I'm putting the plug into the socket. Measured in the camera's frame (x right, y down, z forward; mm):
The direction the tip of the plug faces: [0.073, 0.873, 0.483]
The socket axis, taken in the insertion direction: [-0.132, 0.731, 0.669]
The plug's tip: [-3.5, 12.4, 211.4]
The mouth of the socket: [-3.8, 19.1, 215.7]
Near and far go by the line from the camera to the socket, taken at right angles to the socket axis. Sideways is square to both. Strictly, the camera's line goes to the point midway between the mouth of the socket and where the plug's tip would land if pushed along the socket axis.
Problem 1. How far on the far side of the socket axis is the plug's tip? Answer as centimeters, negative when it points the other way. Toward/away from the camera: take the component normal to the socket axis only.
0.1

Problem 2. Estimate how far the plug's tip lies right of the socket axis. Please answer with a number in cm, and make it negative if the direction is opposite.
-0.1

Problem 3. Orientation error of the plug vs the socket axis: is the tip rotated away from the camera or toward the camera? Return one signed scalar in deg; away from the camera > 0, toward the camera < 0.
-12

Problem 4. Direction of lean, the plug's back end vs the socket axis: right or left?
Left
